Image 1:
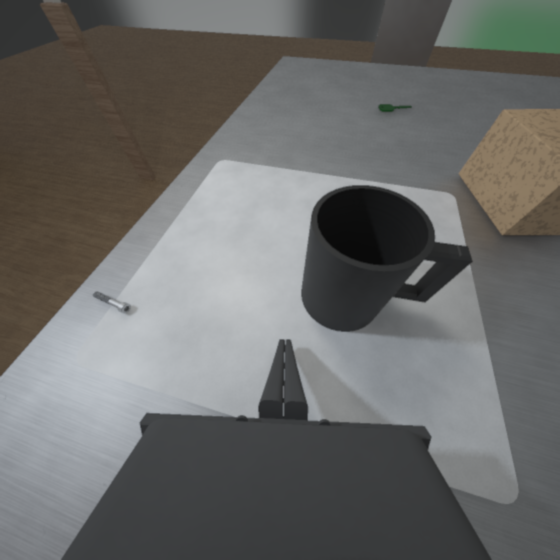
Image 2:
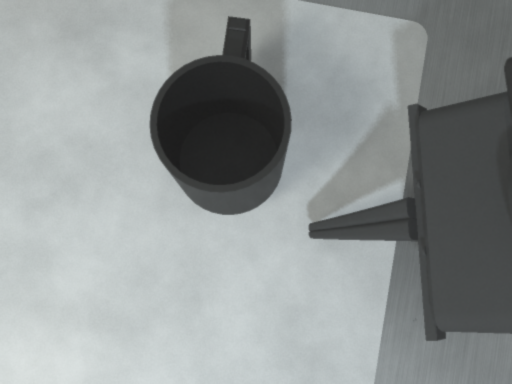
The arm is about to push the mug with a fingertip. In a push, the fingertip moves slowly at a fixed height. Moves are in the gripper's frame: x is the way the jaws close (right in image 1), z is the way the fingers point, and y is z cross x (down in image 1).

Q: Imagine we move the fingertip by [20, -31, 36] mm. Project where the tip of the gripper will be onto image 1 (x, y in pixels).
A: [310, 288]

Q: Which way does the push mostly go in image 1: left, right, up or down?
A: up

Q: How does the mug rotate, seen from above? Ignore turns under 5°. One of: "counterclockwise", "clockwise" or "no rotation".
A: clockwise

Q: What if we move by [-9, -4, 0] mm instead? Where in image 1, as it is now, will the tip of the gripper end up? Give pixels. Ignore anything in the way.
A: [273, 337]
